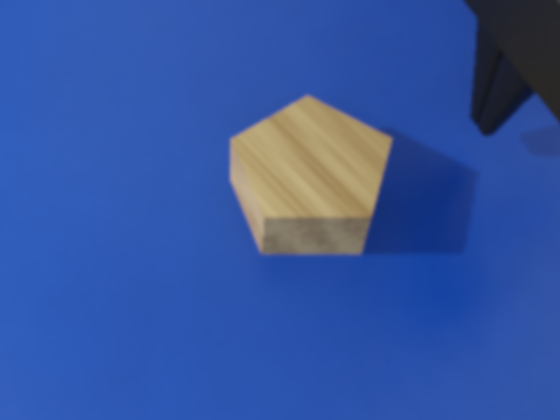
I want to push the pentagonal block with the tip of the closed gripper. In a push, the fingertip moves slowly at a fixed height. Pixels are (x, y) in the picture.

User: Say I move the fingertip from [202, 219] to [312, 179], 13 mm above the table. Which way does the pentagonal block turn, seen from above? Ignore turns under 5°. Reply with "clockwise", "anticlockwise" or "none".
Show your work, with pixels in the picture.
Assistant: In the picture, it goes mostly right.
The center of mass is at [310, 179].
The push's line passes through the center of mass.
Pushing right, through the center of mass, slides it with almost no turn.
Answer: none
